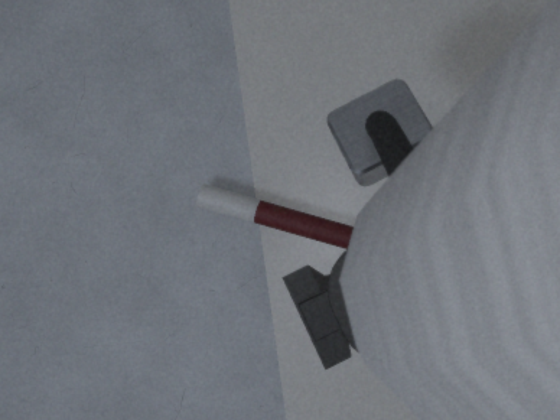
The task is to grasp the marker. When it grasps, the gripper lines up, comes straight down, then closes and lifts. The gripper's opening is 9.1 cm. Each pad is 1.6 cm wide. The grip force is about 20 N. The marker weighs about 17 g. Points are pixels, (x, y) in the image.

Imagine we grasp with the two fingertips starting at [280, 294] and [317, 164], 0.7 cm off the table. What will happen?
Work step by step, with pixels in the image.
Way in: clear.
The fingers overlap it by 0.9 cm from their tips.
Width at the pads: 1.5 cm
Once gripped, the pads press on it head-on.
Weight: about 17 g
Center of mass: [299, 223], 0.1 cm horizontally from the middle of where it's gripped
The pads can hold that.
Answer: It's held firmly, and lifts cleanly.
